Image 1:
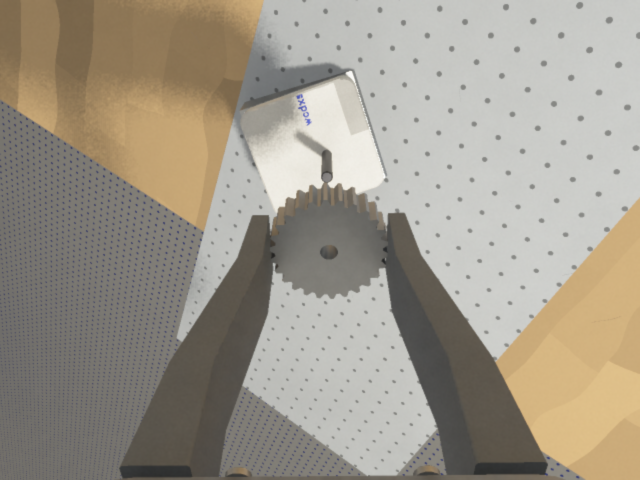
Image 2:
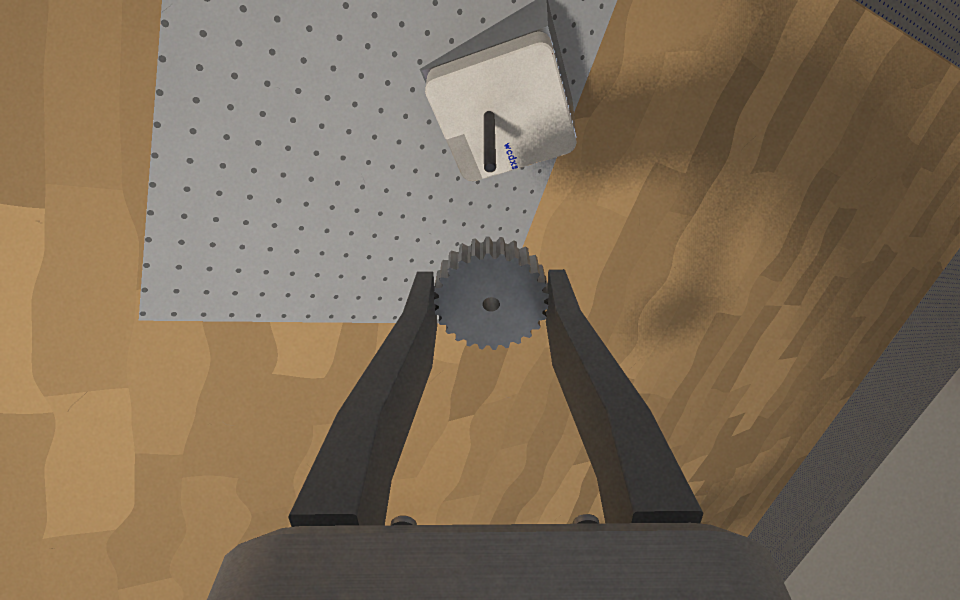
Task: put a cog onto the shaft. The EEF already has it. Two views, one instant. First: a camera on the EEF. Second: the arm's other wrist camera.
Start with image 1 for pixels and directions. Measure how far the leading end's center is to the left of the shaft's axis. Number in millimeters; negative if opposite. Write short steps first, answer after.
Leading end at (328, 233), shaft at (326, 177)
Gap along the axis ≈ 76.7 mm
Pushed straight on, it lands at (328, 177)
Its miss has a component of 1.1 px to the right
Scale that way ≈ 2.08 px/mm
Offset = 1.1 / 2.08 = 0.5 mm
So: -0.5
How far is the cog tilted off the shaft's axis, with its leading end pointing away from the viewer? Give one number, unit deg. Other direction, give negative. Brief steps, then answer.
If it were straight, the cog would be seen about 21° from end-on
It's seen about 33° from end-on
Its rear end leans 33 - 21 = 12° away from the viewer, so its leading end points toward the viewer
So: -12
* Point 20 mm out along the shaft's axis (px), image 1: (326, 189)
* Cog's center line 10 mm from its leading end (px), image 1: (328, 248)
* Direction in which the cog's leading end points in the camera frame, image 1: [0.01, -0.55, 0.83]
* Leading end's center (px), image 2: (490, 285)
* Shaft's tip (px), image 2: (490, 168)
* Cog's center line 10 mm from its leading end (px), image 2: (491, 301)
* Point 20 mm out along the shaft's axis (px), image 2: (490, 193)
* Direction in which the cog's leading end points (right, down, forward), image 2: [0.01, -0.55, 0.83]
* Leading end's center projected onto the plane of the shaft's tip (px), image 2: (488, 168)
